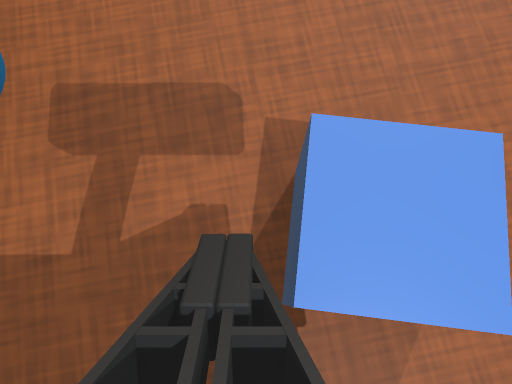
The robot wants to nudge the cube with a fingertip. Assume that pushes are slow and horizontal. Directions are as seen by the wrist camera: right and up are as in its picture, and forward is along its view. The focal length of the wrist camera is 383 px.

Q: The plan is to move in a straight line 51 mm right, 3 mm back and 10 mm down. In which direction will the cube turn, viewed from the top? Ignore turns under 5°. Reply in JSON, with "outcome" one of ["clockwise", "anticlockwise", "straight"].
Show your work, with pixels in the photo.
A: The push goes from [227, 256] to [397, 292].
In the photo, it goes mostly right.
The center of mass is at [375, 232]. Projected to the push's height, it's at [389, 223].
The push's line passes below the center of mass.
Pushing right, below the center of mass, turns it counterclockwise.
Answer: {"outcome": "anticlockwise"}
